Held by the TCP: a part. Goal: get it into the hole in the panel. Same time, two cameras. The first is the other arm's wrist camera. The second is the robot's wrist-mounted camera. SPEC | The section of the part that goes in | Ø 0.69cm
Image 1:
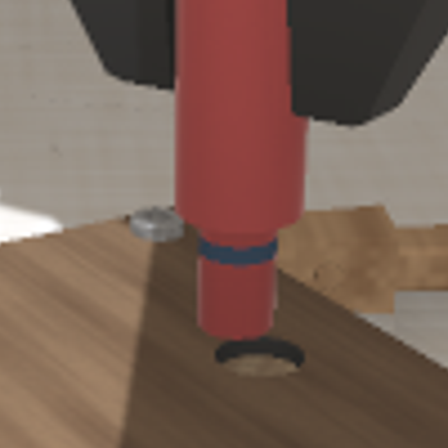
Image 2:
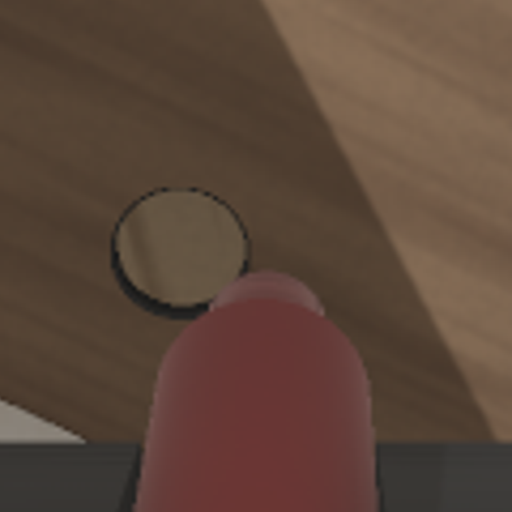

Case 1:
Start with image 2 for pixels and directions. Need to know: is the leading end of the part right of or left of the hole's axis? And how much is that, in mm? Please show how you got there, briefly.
Leading end at [266, 326], hole at [180, 254]
Gap along the axis ≈ 0.2 mm
Pushed straight in, it lands at [266, 326]
Its miss has a component of 93.3 px right
Scale that way ≈ 17.7 px/mm
Offset = 93.3 / 17.7 = 5.3 mm
Answer: 5.3 mm right
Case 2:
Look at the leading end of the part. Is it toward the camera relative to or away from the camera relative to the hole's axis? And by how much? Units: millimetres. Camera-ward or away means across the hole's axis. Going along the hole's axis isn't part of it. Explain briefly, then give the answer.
Image 2: leading end at [266, 326], hole at [180, 254]
Image 1: leading end at [235, 323], hole at [259, 355]
Let g be the gap along the axis, d the offset away from image 2's camera, and s the offset to the right in image 2
s ≈ 5.3 mm
In image 2 it looks 3.2 mm out along the axis: 0.32 g + 0.94 d - 0.06 s = 3.2
In image 1 it looks 2.8 mm out along the axis: 0.9 g + 0.36 d + 0.24 s = 2.8
Solving: g = 0.2 mm, d = 3.7 mm
Answer: 3.7 mm away
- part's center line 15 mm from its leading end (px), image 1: [240, 162]
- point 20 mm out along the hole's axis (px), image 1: [269, 131]
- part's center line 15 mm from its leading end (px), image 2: [260, 430]
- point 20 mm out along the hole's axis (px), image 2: [157, 387]
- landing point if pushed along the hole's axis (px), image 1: [235, 325]
